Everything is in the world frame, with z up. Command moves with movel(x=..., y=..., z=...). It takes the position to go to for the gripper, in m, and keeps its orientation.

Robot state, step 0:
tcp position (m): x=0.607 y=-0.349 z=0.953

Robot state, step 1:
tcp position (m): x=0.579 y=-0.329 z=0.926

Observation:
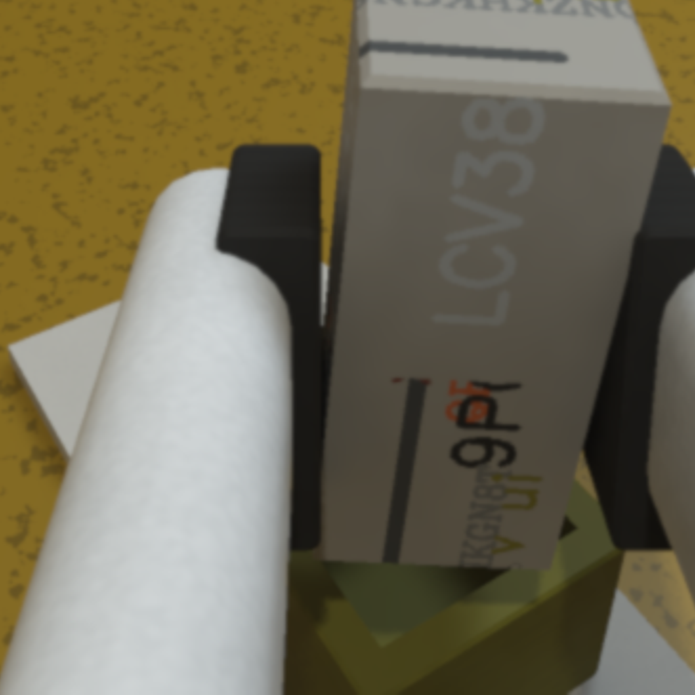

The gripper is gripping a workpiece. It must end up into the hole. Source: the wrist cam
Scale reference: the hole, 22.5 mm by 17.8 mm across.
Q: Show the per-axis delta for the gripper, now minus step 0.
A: x=-0.028 y=0.020 z=-0.027
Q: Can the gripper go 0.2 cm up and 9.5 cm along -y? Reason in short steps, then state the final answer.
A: Now at x=0.579 y=-0.329 z=0.926
Move by x=0.000 y=-0.095 z=0.002
x: 0.579 + 0.000 = 0.579
y: -0.329 - 0.095 = -0.424
z: 0.926 + 0.002 = 0.928
=> movel(x=0.579, y=-0.424, z=0.928)
